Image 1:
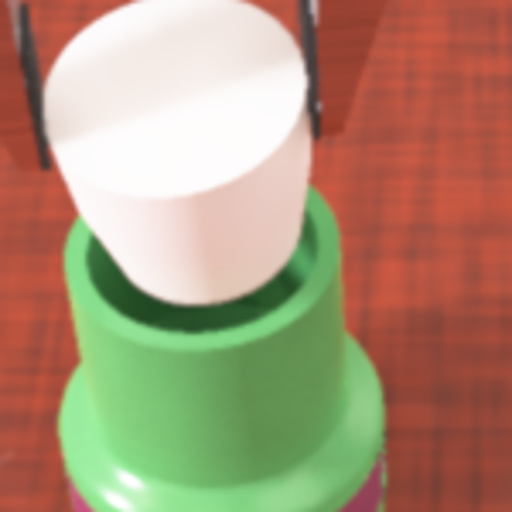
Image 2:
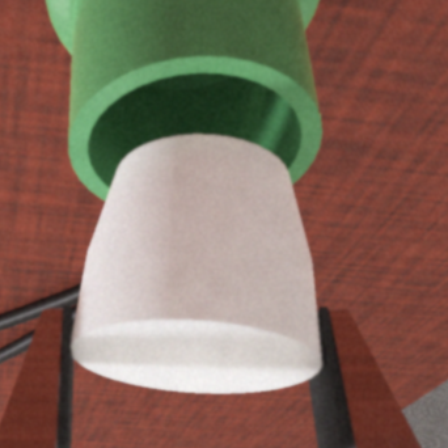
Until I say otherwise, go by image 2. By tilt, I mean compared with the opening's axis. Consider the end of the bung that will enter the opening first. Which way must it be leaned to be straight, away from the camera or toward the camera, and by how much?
Away from the camera, 6°

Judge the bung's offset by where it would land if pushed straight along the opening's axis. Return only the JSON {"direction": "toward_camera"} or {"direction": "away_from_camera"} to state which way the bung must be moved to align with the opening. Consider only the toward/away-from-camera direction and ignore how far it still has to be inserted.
{"direction": "toward_camera"}

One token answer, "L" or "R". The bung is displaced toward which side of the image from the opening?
R

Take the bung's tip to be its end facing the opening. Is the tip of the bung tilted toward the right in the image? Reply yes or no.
yes
